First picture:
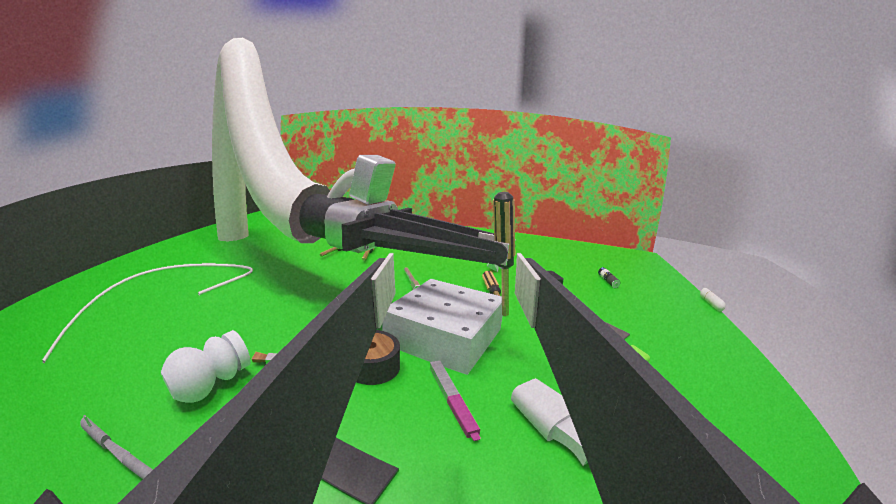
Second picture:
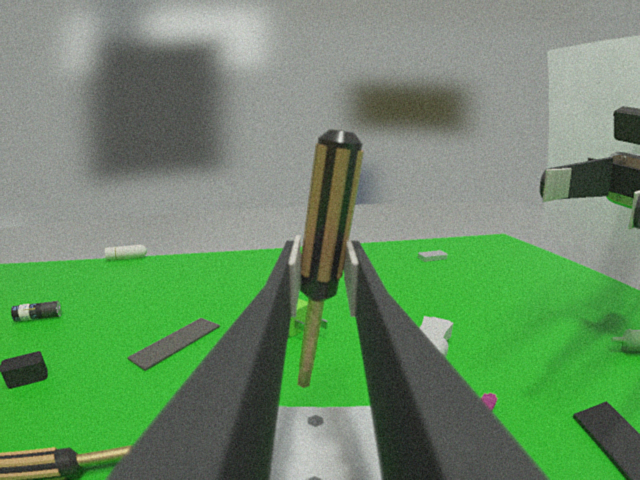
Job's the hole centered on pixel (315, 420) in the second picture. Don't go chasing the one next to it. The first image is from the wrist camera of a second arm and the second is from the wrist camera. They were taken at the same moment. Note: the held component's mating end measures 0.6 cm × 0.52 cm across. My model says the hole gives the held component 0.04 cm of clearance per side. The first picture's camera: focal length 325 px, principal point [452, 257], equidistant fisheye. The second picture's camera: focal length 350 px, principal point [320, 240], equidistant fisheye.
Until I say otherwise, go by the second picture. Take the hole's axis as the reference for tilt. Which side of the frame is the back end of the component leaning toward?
Right

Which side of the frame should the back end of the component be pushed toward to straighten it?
Left

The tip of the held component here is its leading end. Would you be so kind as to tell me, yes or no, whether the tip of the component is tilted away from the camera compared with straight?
Yes

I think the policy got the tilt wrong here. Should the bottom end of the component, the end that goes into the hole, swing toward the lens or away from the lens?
toward

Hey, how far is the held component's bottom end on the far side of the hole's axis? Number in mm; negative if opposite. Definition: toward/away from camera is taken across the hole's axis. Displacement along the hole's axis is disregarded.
+21

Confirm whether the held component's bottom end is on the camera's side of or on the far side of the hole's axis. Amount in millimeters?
Far side, 21 mm

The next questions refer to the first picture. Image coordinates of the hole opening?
[479, 313]

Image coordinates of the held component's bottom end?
[505, 314]

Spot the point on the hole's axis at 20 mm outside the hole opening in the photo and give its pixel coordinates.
[482, 291]

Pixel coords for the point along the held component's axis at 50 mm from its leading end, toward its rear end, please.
[505, 258]

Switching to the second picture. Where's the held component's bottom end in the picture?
[303, 383]

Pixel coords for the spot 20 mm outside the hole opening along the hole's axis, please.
[315, 380]

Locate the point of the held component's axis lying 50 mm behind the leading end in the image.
[319, 279]

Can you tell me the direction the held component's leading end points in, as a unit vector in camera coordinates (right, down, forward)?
[-0.14, 0.93, 0.35]

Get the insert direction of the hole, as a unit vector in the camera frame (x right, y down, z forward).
[0.00, 0.96, 0.26]

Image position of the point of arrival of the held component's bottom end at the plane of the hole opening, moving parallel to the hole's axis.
[303, 387]

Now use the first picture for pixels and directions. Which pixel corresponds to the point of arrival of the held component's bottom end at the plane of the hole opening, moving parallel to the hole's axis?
[504, 316]
